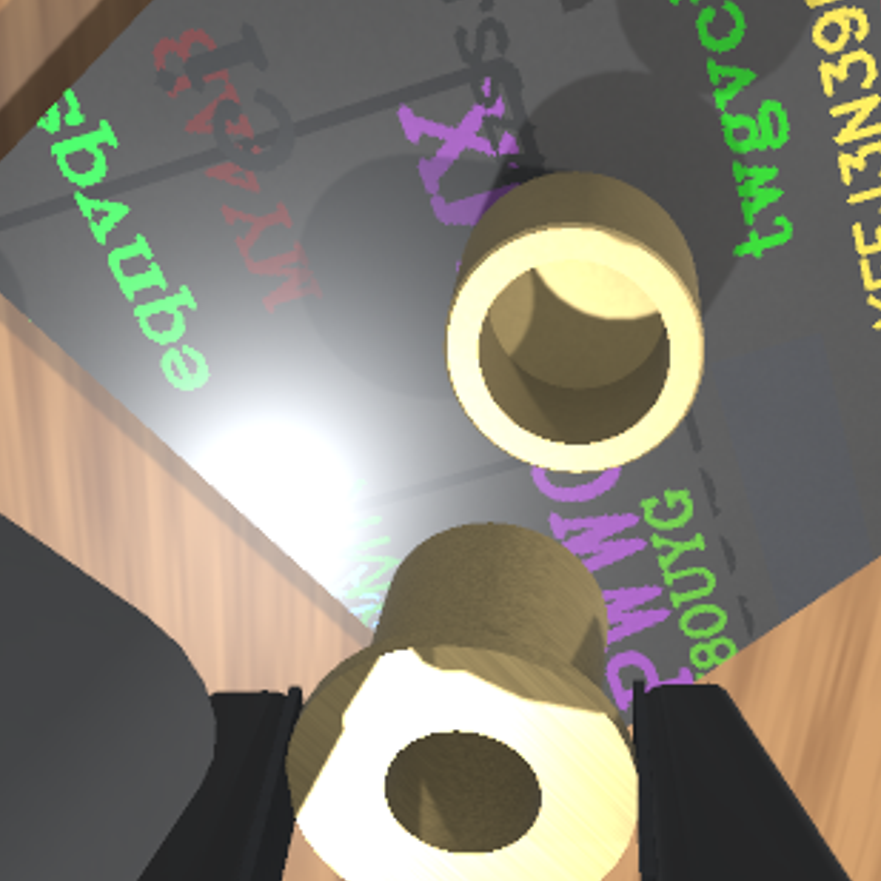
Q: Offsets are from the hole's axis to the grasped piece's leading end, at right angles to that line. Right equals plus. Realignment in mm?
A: 4.6 mm
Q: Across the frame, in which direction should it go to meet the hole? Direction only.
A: right
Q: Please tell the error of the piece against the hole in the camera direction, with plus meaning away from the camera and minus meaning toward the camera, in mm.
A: +5.8 mm
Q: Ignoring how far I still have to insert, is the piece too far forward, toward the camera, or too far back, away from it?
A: It's too far back.
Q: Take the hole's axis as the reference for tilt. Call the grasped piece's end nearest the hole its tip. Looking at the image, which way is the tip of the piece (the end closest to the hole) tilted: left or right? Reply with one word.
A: right
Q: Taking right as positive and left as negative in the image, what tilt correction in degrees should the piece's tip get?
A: -2°
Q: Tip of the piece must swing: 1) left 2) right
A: 1
